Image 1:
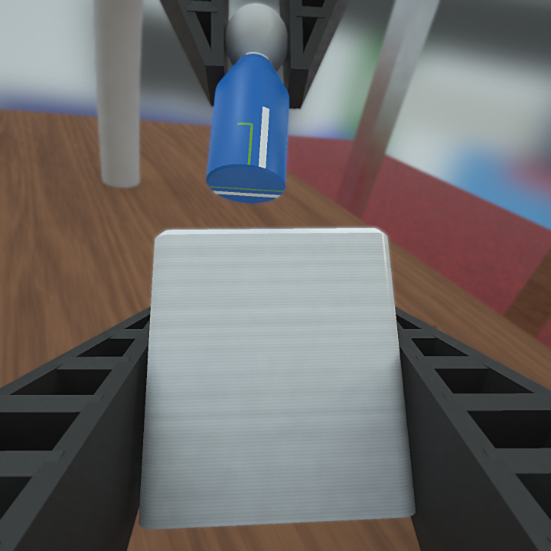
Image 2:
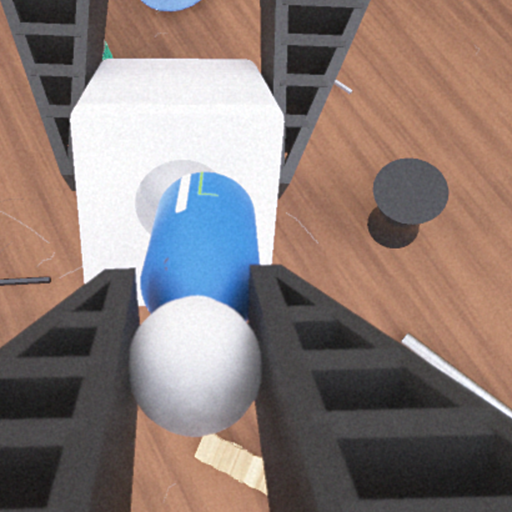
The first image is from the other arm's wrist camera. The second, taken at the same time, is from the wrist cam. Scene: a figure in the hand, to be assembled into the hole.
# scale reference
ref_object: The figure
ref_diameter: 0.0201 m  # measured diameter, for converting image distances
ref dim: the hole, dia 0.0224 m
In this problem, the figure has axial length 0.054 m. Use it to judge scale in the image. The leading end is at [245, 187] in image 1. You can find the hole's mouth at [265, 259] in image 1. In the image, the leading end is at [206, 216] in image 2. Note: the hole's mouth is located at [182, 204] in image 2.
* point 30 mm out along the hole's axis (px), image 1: [263, 155]
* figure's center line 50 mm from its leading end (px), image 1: [257, 28]
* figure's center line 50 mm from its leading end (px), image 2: [192, 392]
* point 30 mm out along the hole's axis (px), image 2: [183, 272]
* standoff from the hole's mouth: 17.5 mm
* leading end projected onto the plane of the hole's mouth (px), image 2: [203, 182]
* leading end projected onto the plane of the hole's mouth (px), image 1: [246, 253]
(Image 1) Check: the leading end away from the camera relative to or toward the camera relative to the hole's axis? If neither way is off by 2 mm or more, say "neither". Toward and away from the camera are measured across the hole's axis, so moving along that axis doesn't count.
toward
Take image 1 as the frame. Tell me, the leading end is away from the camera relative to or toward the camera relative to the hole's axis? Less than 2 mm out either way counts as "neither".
toward
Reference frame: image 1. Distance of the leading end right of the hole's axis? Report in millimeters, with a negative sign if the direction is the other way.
-4.7
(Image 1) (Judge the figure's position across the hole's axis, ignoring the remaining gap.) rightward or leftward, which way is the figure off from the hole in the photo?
leftward
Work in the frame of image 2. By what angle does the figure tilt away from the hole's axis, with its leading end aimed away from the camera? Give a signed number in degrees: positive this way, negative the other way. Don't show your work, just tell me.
0
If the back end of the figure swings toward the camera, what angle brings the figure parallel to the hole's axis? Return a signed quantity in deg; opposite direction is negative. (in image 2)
0
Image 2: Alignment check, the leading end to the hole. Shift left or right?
left
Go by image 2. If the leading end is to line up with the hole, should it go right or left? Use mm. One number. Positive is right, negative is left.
-5.0
